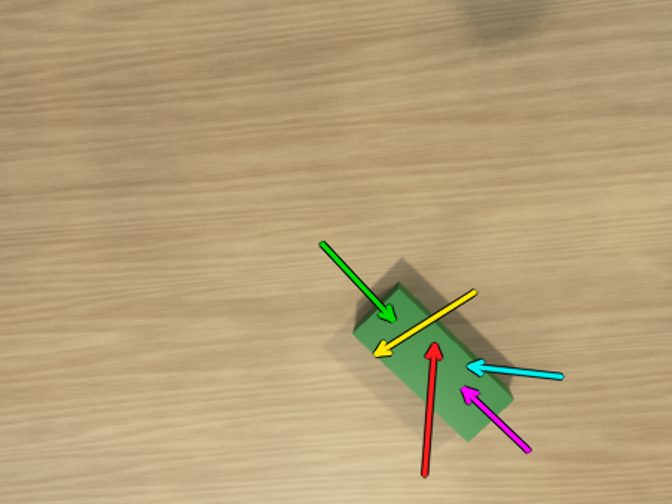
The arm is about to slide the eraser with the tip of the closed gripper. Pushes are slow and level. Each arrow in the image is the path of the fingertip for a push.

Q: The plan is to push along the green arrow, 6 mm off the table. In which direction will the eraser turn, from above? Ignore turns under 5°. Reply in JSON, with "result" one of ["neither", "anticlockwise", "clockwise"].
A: {"result": "neither"}
